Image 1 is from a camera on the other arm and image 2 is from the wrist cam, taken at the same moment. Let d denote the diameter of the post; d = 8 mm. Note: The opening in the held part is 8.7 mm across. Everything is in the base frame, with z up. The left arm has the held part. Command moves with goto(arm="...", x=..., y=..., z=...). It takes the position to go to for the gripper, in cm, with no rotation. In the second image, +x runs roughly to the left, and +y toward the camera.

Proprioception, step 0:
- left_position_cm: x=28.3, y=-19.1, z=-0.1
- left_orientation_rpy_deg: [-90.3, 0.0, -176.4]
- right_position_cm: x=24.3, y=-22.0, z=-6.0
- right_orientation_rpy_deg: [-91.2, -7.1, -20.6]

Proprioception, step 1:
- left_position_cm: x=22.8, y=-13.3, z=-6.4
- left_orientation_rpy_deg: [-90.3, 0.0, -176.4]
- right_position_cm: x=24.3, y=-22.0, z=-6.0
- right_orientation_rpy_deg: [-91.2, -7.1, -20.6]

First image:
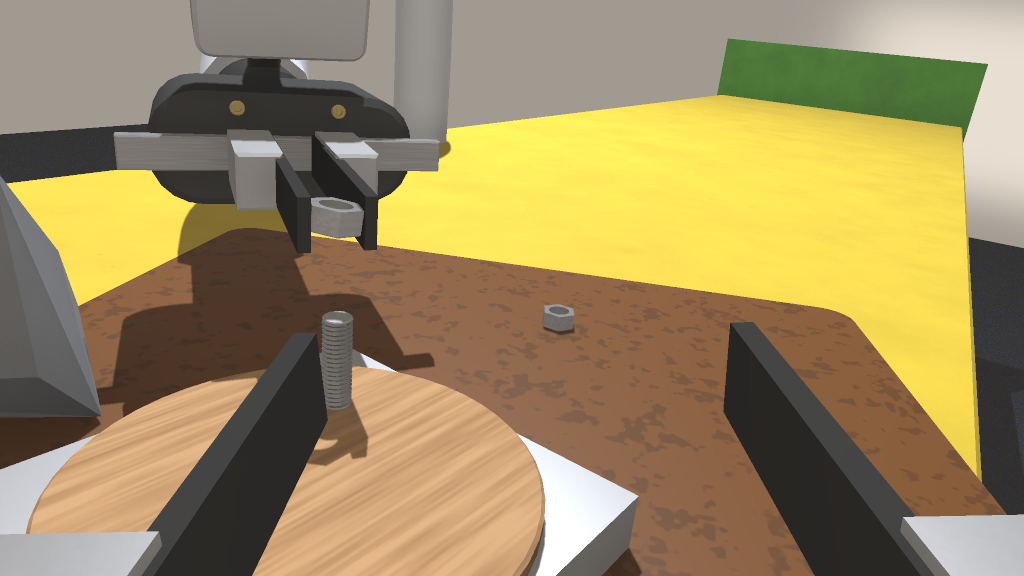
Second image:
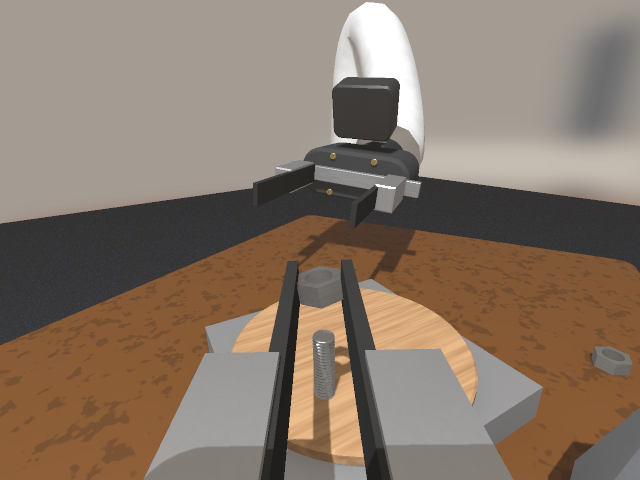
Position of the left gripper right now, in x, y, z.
x=22.8, y=-13.3, z=-6.4
